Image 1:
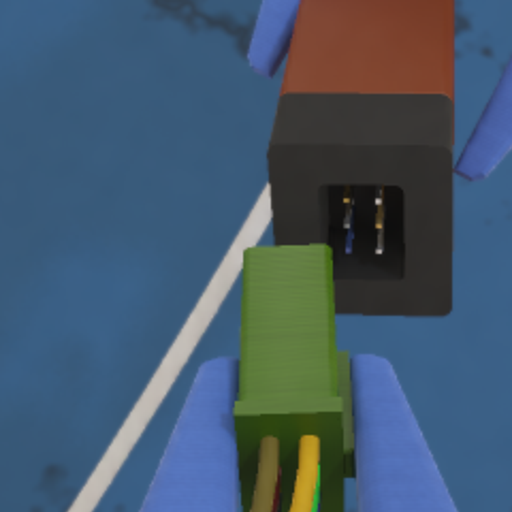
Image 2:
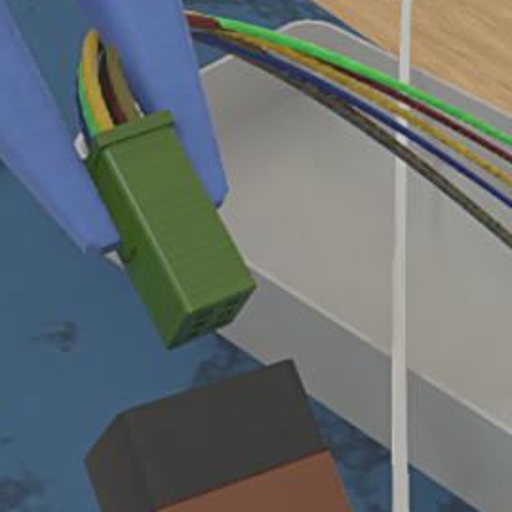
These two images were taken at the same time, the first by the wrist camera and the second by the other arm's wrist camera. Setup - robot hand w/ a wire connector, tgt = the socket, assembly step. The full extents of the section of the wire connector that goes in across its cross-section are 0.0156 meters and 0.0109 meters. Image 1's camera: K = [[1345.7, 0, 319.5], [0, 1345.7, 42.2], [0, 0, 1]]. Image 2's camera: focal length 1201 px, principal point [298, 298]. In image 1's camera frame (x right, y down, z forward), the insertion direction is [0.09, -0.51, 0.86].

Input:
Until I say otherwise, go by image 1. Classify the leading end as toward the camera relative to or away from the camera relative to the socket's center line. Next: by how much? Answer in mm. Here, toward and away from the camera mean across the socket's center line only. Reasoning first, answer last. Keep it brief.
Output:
Image 1: leading end at [289, 291], socket at [362, 233]
Image 2: leading end at [211, 319], socket at [183, 411]
Let g be the gap along the axis, d the offset away from image 1's camera, and s the offset to the right in image 1
s ≈ -8.3 mm
In image 1 it looks 8.1 mm out along the axis: 0.62 g + 0.78 d + 0.03 s = 8.1
In image 2 it looks 10.4 mm out along the axis: 0.99 g - 0.15 d + 0.02 s = 10.4
Solving: g = 11.0 mm, d = 2.0 mm
So: 2.0 mm away
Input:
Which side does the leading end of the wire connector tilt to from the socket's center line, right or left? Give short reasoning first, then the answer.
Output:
Leading end at [289, 291]
20 mm back along its center line: [290, 413]
If it were straight, that would be at [269, 409]
The difference has a component of 21.3 px right
At about 8.86 px/mm, that's 21.3 / 8.86 = 2.4 mm
Its tail end leans asin(2.4 / 20) = 7° that way, so its leading end points left
So: Left
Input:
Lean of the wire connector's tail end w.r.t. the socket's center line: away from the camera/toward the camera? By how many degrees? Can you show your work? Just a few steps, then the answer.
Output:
If it were straight, the wire connector would be seen about 41° from end-on
It's seen about 43° from end-on
Its tail end leans 43 - 41 = 2° away from the camera, so its leading end points toward the camera
So: 2° away
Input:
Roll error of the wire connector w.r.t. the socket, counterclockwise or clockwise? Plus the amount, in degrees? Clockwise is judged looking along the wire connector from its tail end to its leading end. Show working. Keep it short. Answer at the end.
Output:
Across its leading end, its midline runs from [245, 292] to [332, 289]
Matched to the socket, that would run from [246, 293] to [332, 288]
So it's rolled about 1° clockwise
So: 1° clockwise
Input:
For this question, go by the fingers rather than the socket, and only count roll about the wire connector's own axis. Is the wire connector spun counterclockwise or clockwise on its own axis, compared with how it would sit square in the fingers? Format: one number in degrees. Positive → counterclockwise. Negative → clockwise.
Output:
1
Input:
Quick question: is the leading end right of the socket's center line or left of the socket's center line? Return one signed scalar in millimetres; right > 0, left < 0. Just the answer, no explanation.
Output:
-8.3
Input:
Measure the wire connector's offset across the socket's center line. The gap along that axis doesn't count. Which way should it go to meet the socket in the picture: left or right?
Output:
Right
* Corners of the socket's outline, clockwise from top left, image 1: [317, 184], [403, 185], [405, 280], [322, 279]
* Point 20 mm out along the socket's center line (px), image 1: [351, 338]
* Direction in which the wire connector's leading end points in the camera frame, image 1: [-0.03, -0.54, 0.84]
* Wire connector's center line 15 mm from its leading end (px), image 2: [162, 226]
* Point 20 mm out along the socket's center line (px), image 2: [132, 273]
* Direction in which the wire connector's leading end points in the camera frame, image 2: [0.47, 0.86, -0.19]
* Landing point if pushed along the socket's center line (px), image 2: [239, 394]
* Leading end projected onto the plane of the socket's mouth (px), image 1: [298, 236]
